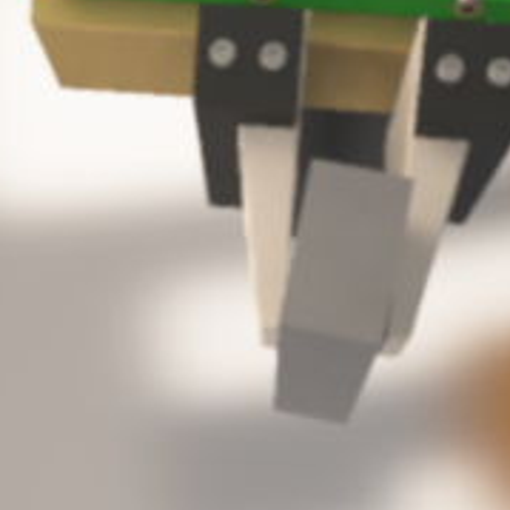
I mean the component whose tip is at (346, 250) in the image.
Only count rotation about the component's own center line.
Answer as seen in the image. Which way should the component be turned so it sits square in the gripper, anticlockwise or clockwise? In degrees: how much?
Anticlockwise, 7°

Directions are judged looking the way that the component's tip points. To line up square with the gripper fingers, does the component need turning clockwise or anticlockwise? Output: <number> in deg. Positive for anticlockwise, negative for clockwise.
-7

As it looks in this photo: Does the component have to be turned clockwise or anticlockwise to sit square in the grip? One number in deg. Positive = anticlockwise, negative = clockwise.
7

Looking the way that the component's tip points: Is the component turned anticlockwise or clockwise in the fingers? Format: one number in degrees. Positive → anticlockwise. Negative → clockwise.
7

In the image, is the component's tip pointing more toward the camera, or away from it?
Toward
